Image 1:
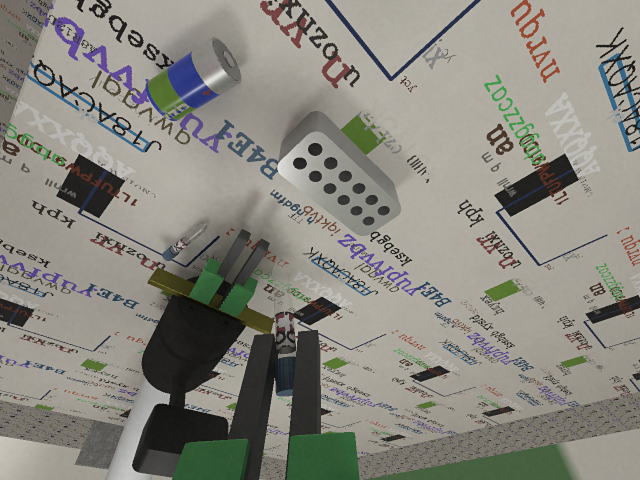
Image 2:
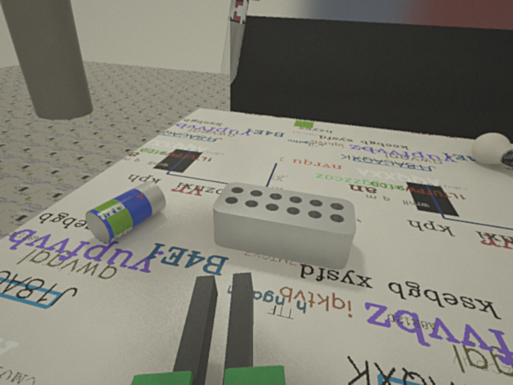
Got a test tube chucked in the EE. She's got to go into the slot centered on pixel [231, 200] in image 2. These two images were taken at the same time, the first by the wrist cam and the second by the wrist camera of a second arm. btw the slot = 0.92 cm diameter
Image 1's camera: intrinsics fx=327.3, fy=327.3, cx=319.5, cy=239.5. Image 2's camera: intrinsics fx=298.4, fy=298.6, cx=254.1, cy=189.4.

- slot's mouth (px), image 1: (299, 163)
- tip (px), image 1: (280, 258)
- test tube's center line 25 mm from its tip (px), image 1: (283, 303)
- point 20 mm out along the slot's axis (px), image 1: (298, 181)
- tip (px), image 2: (226, 87)
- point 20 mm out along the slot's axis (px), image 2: (231, 174)
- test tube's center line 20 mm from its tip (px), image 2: (232, 47)
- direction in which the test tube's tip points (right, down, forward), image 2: [-0.21, 0.82, 0.53]
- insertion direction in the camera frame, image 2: [-0.05, 0.86, 0.51]
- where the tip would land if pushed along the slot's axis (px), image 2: (226, 208)
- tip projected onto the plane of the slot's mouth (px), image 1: (289, 172)
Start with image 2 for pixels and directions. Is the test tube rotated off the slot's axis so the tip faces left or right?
left
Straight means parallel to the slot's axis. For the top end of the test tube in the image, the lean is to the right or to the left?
right
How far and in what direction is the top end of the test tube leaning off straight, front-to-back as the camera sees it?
3° toward the camera
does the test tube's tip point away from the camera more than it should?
yes
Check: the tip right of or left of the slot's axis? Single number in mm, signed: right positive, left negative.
-3.5
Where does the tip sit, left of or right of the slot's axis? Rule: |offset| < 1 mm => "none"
left
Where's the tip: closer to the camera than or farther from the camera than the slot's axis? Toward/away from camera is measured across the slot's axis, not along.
closer
